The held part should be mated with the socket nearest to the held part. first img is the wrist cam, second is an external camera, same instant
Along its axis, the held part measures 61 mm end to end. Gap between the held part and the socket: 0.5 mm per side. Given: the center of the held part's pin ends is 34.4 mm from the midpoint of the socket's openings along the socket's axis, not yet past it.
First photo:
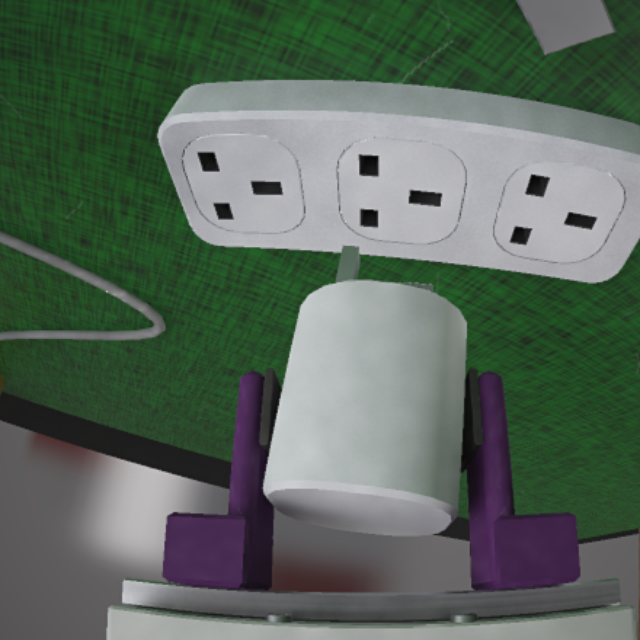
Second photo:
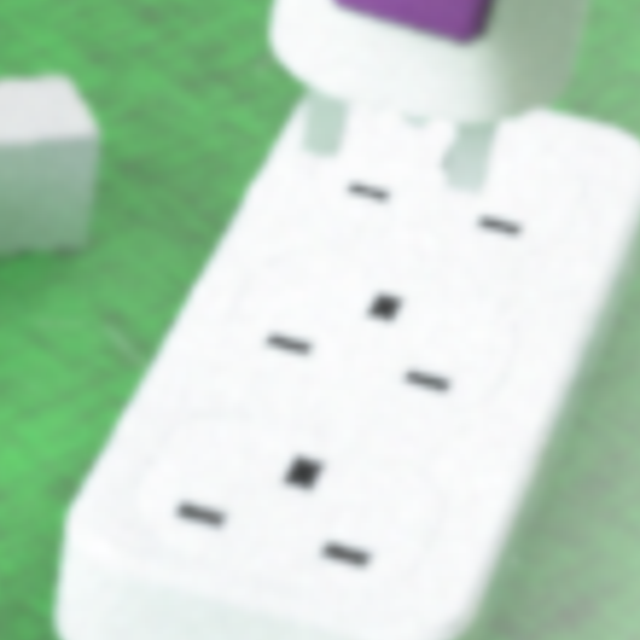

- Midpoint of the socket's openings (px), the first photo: (400, 195)
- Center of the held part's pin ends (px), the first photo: (389, 283)
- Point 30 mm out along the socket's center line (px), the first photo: (391, 271)
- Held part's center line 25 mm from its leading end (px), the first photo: (378, 367)
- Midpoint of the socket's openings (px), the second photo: (373, 331)
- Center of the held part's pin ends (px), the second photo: (407, 141)
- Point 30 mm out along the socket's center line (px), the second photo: (403, 166)
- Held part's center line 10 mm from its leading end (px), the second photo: (417, 84)
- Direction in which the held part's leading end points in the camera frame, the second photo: [-0.09, 0.79, 0.60]
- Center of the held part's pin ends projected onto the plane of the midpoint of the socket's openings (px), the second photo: (372, 331)
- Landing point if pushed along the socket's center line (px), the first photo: (399, 195)
